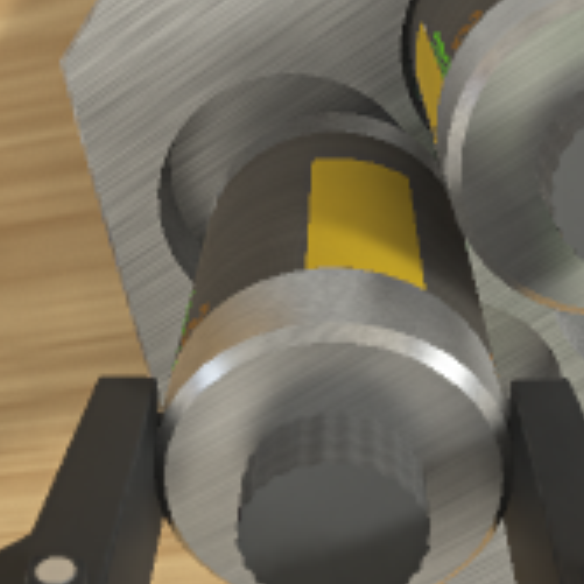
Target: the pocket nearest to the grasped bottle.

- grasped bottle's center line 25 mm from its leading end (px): (334, 277)
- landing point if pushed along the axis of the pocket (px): (335, 224)
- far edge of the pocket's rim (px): (289, 324)
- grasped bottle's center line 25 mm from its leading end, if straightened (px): (336, 273)
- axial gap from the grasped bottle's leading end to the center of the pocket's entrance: 0.9 mm

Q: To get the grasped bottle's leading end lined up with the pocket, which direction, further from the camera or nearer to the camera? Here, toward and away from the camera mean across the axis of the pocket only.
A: nearer

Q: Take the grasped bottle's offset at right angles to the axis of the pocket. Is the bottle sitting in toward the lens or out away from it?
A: out

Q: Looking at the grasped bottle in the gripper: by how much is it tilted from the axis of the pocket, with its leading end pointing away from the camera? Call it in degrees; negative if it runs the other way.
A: -1.7

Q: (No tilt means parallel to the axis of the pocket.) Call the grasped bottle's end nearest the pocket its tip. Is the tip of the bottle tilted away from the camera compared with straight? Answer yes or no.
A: no
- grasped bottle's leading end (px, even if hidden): (335, 226)
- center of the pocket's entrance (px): (291, 204)
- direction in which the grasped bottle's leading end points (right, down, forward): [0.00, -0.36, 0.93]
